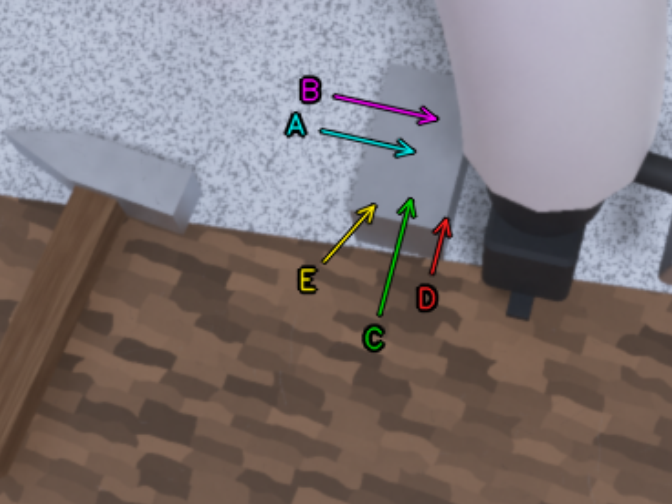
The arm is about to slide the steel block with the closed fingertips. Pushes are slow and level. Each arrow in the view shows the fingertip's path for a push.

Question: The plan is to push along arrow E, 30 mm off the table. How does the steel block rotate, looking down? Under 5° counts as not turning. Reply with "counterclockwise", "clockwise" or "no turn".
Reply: no turn
